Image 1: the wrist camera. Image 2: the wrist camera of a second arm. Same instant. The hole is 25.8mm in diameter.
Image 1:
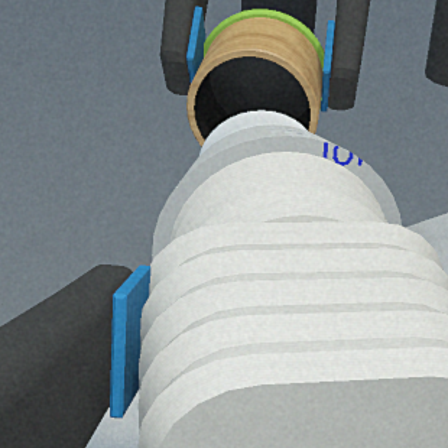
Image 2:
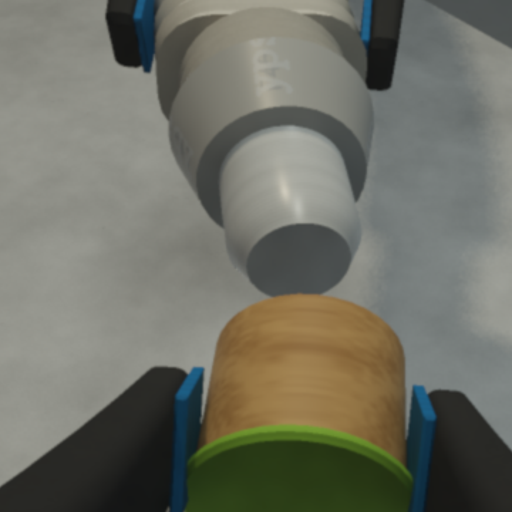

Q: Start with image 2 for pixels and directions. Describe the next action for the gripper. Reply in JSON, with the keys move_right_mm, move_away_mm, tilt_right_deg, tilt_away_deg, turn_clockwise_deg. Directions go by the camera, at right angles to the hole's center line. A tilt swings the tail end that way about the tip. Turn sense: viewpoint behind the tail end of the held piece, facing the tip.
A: {"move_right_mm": 3.3, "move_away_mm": -0.3, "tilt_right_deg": 12, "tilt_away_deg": 0, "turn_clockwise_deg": 0}
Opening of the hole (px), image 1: (252, 113)
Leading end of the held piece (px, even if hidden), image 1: (256, 156)
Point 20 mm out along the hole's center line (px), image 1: (241, 150)
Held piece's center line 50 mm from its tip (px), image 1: (290, 290)
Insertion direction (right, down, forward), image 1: [0.01, -0.52, 0.85]
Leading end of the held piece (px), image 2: (299, 263)
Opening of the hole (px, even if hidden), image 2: (310, 359)
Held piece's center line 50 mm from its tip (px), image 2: (266, 99)
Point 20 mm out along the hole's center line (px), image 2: (317, 271)
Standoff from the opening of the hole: 21.9 mm
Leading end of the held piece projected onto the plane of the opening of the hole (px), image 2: (288, 359)
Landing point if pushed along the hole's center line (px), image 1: (267, 116)

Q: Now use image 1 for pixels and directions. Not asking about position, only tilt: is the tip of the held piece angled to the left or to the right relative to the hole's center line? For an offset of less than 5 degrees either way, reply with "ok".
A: Left

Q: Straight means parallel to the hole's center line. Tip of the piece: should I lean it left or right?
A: Right.
